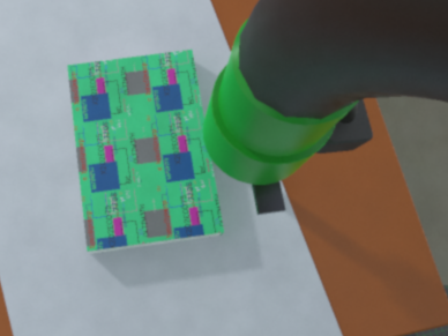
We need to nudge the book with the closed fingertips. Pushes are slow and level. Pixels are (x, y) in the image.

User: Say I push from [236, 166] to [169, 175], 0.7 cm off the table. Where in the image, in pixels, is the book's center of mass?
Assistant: [142, 148]

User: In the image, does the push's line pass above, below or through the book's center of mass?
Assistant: Below it

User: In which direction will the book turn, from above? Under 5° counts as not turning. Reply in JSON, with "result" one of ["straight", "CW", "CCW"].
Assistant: {"result": "CW"}
